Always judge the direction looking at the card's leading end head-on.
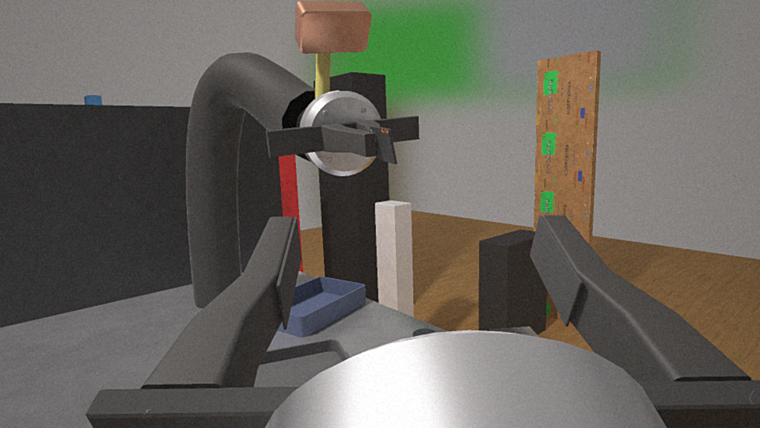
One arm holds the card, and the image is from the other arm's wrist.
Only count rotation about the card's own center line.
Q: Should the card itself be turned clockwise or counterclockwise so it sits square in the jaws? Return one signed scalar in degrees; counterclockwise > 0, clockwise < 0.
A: -9
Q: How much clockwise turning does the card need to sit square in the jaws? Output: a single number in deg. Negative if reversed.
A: 9
